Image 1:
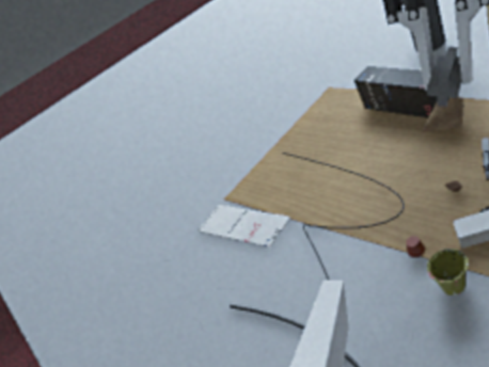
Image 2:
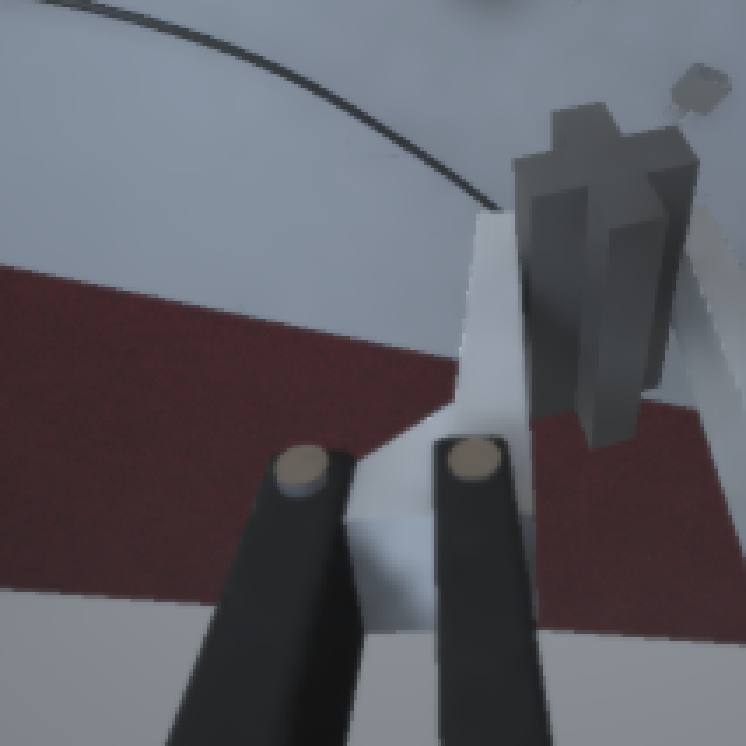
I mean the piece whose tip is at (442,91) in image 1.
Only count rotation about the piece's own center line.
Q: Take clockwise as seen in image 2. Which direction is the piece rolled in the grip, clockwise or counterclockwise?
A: counterclockwise
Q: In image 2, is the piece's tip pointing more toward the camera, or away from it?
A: away
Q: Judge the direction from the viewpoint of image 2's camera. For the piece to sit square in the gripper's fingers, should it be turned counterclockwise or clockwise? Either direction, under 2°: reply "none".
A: clockwise
